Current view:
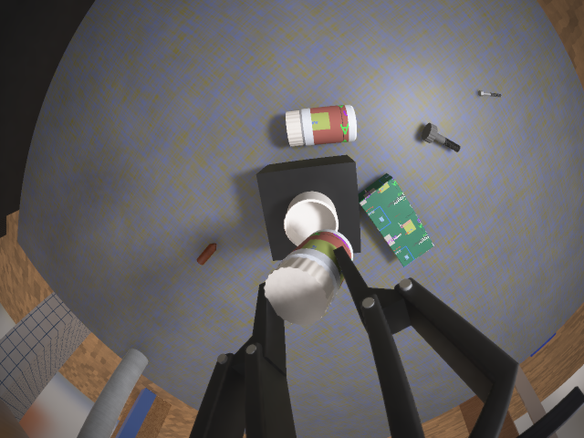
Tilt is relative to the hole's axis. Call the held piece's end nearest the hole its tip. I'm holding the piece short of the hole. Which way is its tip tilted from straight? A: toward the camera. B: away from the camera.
B

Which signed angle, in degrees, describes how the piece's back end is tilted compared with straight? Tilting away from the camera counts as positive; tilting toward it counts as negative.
-6°

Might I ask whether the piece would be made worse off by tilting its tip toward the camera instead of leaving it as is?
No

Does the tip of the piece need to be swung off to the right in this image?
No.

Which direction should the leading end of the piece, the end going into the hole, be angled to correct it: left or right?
left

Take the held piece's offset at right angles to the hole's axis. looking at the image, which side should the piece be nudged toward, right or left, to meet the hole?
left

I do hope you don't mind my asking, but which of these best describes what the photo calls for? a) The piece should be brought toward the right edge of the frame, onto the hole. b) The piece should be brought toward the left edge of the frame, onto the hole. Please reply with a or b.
b

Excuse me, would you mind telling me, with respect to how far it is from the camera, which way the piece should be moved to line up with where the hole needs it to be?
Nearer the camera

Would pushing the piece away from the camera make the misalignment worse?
Yes

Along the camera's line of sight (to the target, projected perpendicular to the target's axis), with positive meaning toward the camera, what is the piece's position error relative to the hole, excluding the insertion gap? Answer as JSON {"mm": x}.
{"mm": -10.5}
